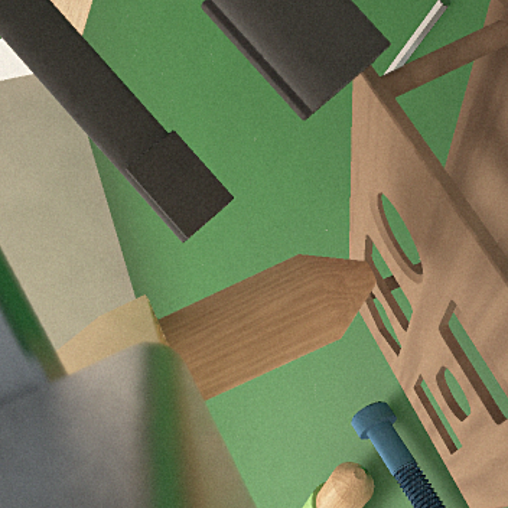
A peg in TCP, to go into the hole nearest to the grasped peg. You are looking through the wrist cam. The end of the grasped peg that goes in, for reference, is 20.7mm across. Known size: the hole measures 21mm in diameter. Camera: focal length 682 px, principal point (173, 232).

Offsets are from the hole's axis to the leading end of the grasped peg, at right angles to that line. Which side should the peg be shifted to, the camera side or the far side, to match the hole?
The far side, 5.0 mm.
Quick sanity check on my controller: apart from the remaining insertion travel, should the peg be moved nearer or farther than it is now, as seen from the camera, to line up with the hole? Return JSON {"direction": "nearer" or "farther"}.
{"direction": "farther"}
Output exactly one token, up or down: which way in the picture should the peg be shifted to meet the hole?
up
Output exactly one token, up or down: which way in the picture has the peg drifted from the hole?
down
